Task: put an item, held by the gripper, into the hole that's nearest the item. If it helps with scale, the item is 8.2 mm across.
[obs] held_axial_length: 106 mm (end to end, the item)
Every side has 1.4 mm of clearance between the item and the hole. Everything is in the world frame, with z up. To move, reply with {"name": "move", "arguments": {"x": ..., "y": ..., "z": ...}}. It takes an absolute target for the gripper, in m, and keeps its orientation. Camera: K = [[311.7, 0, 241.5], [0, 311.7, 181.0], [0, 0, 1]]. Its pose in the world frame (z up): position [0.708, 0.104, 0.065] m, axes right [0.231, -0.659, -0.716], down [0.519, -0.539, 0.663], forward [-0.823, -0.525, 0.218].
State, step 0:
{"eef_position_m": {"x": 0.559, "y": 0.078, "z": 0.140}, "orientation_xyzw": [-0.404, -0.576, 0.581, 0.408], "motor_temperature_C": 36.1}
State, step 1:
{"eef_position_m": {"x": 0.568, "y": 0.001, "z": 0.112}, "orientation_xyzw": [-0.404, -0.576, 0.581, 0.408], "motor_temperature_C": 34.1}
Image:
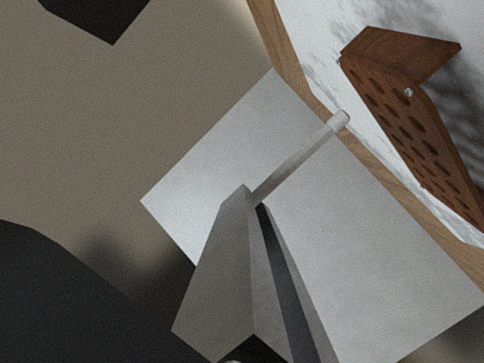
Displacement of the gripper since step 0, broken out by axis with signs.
{"x": 0.009, "y": -0.077, "z": -0.028}

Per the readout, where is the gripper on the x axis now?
0.568
